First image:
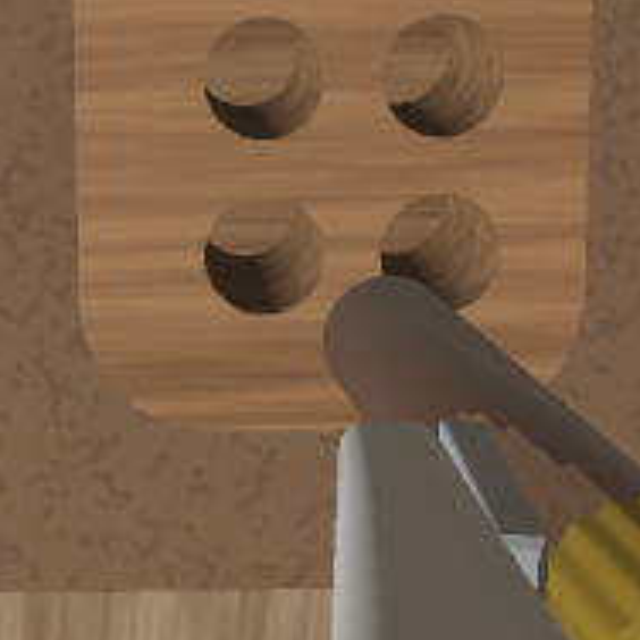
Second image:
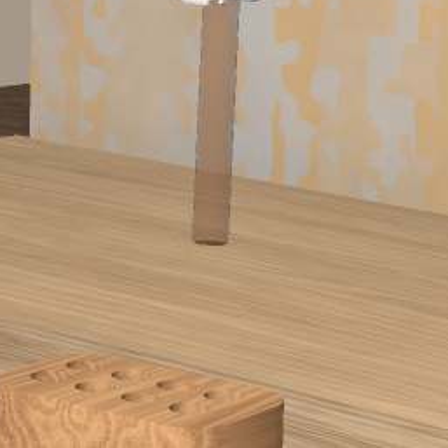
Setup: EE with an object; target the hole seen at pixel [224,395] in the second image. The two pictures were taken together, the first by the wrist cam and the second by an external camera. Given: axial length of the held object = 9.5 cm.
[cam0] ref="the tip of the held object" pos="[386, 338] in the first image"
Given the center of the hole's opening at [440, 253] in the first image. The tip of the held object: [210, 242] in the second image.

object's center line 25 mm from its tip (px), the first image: [441, 397]
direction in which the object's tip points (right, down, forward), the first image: [-0.05, -0.21, 0.98]
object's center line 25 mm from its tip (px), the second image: [214, 149]
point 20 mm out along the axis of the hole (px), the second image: [225, 323]
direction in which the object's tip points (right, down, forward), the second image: [-0.04, 1.00, 0.05]
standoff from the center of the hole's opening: 43.6 mm
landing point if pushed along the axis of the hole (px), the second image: [206, 403]
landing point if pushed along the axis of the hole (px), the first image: [340, 261]
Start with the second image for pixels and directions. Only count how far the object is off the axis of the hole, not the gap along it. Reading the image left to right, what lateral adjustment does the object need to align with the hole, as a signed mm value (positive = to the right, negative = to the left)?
+4.7 mm
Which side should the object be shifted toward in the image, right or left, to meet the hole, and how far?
Right, 4.7 mm
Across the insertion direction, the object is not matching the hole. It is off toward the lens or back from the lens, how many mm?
Toward the lens, 7.8 mm.
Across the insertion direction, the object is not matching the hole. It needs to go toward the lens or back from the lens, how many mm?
Back from the lens, 7.8 mm.
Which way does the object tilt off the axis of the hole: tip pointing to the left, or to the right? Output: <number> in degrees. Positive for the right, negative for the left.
-1
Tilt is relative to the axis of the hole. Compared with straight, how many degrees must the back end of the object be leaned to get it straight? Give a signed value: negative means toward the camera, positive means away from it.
-3°
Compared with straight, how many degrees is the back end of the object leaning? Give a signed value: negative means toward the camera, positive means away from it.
+3°
